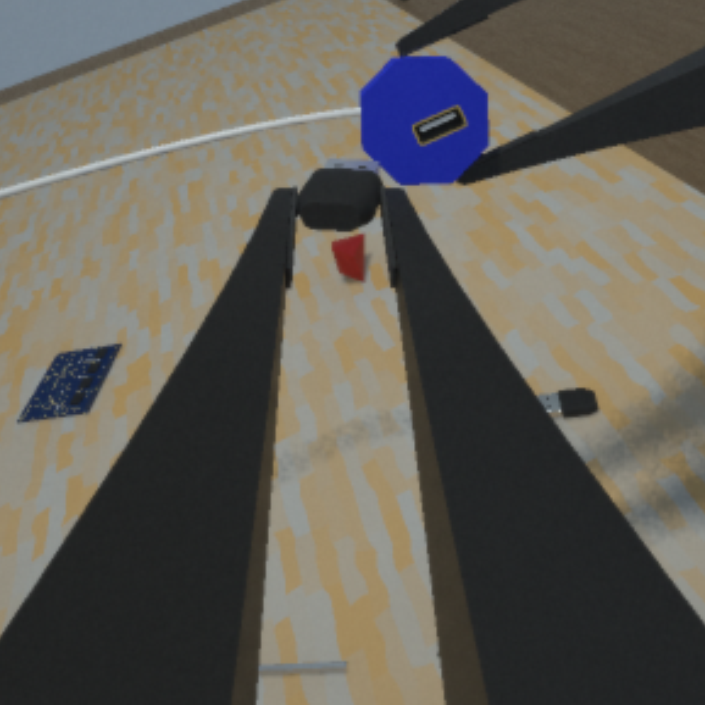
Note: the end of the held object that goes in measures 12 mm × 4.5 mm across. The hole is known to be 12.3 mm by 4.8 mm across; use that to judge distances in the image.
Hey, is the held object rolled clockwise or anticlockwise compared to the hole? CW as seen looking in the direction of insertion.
Clockwise

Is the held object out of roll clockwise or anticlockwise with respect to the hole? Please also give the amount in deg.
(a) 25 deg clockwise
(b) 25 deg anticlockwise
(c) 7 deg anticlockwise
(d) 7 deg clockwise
a

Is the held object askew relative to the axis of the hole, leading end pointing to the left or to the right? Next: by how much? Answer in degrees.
8 deg right

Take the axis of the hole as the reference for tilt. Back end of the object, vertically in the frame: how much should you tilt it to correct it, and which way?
5°, up

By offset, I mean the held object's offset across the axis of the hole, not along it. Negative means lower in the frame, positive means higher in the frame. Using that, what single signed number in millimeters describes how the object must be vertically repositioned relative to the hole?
+7.8 mm

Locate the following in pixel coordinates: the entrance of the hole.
[439, 125]

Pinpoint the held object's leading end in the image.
[353, 169]

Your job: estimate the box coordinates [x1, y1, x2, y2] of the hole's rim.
[413, 107, 465, 143]

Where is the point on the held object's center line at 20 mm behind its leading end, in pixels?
[340, 196]

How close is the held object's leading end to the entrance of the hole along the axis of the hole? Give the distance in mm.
Can't tell exactly when looking along the axis: about 11 to 29 mm. A look from the side would help.

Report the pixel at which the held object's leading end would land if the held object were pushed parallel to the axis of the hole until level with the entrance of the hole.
[354, 155]
